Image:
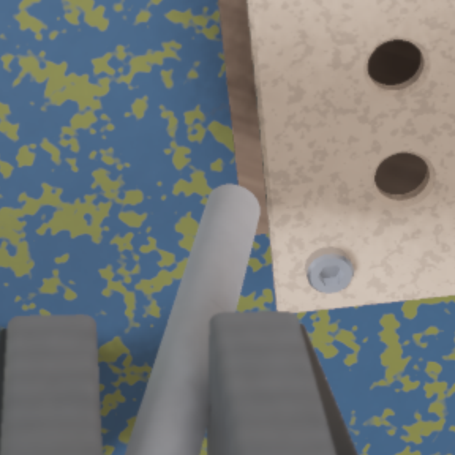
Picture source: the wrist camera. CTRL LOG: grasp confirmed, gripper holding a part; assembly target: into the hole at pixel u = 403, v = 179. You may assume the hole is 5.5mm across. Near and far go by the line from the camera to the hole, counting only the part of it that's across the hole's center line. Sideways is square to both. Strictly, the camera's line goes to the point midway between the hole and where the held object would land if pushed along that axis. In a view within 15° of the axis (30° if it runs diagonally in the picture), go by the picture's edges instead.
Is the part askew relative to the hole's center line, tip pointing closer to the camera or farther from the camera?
farther
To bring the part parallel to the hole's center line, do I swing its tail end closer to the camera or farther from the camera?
farther
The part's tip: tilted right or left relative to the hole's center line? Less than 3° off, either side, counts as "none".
right
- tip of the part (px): [233, 206]
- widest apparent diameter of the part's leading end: 54 px
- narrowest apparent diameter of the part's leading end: 45 px
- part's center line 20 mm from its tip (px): [195, 338]
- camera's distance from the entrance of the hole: 13.4 cm
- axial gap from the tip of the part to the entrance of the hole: 4 mm
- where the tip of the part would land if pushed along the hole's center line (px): [228, 182]
